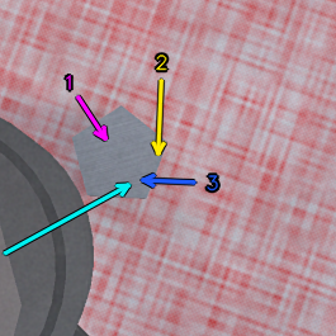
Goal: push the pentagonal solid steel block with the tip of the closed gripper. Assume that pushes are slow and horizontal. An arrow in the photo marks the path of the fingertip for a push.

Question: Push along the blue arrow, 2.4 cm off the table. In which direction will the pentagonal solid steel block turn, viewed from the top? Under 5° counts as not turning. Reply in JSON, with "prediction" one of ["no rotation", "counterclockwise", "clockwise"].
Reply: {"prediction": "clockwise"}
